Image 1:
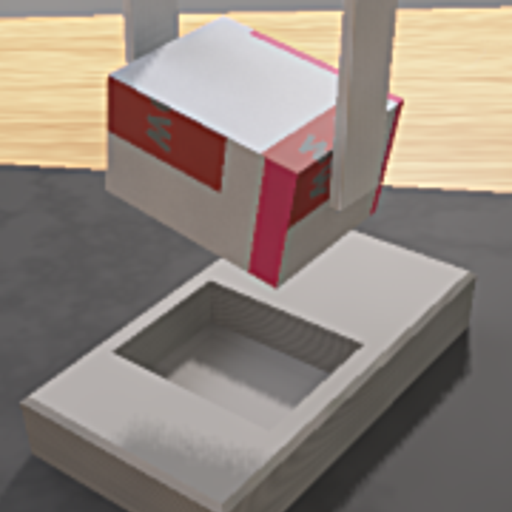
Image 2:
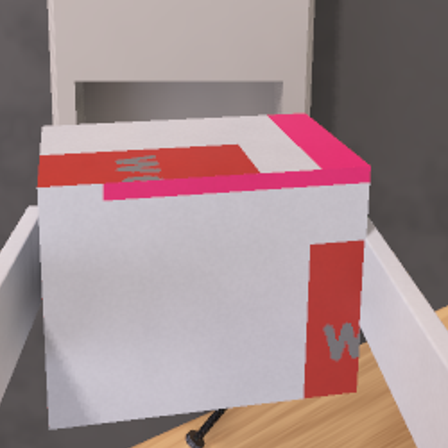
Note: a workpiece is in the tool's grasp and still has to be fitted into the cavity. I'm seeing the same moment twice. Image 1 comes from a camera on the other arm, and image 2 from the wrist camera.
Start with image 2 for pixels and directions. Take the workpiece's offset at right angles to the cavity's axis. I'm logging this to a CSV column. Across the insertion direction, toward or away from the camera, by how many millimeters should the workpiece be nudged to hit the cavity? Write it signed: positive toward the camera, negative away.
-3.8
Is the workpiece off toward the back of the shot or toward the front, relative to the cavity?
Toward the front
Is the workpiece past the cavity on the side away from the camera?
No
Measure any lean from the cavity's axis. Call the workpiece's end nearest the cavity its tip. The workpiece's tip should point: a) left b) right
b
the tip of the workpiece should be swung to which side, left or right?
right
